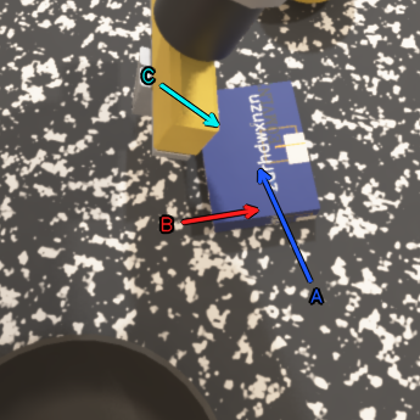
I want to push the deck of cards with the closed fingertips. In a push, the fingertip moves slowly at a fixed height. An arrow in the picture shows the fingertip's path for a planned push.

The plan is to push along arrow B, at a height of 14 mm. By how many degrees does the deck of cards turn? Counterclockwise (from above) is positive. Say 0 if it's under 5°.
31
